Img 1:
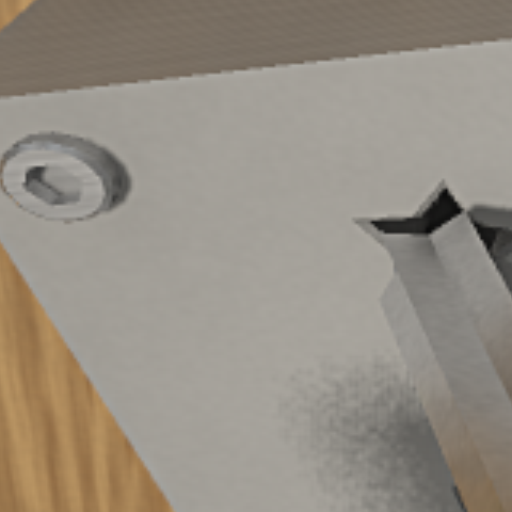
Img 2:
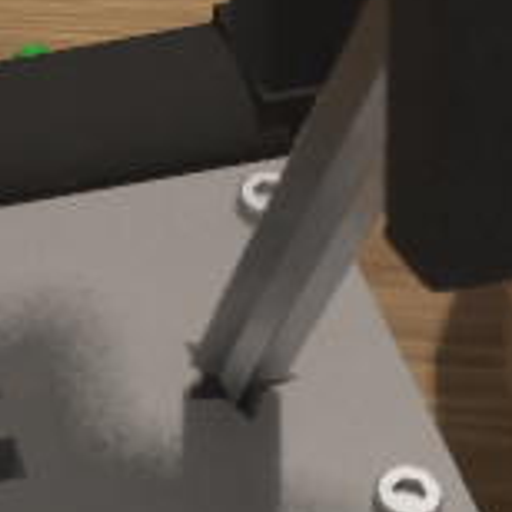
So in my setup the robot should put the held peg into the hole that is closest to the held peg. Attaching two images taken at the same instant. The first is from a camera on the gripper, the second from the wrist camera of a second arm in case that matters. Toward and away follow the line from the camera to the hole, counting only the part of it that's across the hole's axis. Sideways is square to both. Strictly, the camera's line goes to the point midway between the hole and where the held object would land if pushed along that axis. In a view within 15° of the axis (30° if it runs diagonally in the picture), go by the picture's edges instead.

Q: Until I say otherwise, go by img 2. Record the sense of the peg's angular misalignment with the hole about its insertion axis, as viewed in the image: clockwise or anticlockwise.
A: clockwise

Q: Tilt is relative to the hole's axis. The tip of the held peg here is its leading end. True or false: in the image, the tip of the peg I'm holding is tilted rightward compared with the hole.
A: False

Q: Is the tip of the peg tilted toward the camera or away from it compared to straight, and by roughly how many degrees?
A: Away from the camera, 20°
